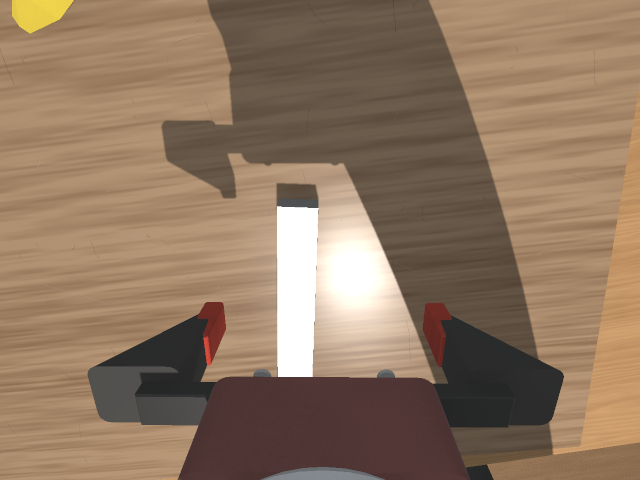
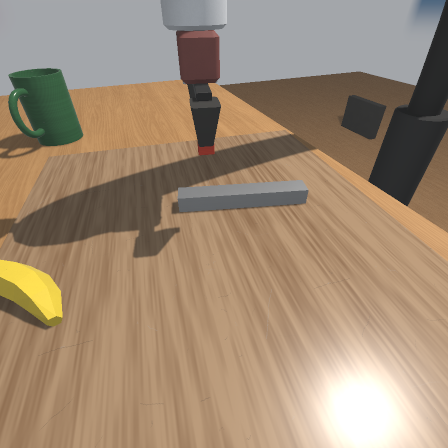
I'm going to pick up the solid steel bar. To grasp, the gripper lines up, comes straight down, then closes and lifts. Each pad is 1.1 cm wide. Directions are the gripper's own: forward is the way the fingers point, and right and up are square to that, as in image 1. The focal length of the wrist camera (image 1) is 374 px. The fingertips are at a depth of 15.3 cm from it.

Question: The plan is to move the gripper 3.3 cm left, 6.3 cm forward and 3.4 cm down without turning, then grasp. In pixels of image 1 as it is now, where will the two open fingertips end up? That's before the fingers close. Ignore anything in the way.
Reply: (201, 307) and (336, 307)

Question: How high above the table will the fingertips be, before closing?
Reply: 1.0 cm

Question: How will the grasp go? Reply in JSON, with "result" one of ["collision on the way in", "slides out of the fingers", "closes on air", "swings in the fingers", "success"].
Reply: {"result": "success"}
